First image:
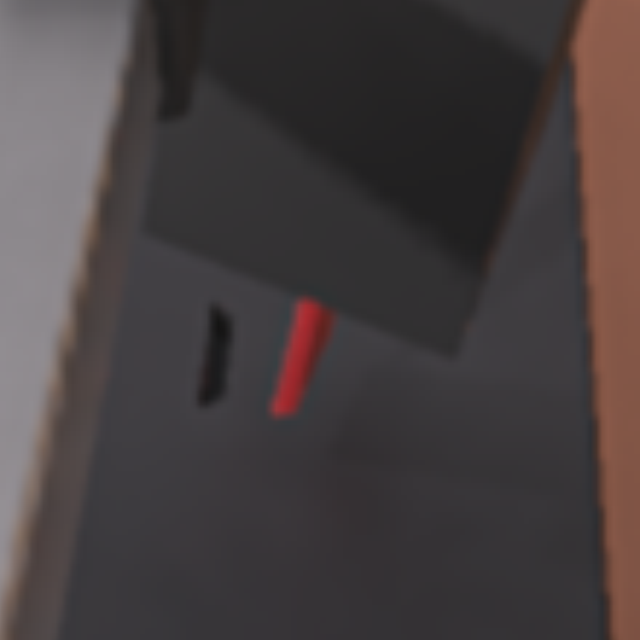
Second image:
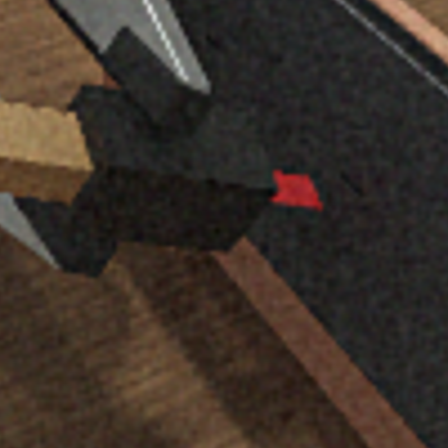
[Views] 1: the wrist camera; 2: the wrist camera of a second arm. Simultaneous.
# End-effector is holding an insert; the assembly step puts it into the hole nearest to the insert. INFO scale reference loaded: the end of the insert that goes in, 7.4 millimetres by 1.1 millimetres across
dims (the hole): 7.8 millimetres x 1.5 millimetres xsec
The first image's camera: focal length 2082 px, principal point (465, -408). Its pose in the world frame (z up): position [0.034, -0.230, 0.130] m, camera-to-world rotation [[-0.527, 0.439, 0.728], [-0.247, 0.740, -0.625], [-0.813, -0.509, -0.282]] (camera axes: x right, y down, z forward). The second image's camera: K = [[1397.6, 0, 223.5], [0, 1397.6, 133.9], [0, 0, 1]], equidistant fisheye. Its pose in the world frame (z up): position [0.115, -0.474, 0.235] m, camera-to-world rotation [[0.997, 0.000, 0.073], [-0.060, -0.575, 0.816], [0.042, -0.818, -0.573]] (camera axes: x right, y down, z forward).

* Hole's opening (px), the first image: (217, 354)
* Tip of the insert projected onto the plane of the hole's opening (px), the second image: (324, 197)
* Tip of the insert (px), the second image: (314, 194)
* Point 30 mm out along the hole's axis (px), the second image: (232, 147)
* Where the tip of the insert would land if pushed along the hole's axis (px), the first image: (303, 404)
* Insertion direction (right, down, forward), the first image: [-0.07, 0.87, 0.48]
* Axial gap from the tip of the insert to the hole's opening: 3.0 mm

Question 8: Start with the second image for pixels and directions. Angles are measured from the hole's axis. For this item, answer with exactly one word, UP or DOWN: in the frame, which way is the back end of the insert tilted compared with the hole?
DOWN
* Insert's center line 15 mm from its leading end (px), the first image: (348, 202)

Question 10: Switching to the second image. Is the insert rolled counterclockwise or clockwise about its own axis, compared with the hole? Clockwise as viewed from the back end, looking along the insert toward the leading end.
Clockwise

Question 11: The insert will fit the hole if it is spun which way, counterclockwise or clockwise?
counterclockwise
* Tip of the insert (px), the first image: (304, 370)
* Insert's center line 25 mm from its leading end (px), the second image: (202, 177)

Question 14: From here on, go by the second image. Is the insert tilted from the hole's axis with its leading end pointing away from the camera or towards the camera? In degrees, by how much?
6 degrees towards
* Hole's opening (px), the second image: (350, 183)

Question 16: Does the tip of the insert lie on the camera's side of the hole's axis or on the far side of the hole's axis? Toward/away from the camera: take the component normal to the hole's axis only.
Far side

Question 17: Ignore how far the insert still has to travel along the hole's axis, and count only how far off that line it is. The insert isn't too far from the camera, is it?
Yes, it is.

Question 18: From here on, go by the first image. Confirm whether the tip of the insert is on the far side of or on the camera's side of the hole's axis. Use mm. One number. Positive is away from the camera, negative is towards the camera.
-3.8

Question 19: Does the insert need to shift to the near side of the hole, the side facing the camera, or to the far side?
far

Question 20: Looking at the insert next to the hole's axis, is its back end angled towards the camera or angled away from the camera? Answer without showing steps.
Towards

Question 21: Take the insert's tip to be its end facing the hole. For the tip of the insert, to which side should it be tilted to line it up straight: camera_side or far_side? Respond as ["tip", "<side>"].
["tip", "camera_side"]
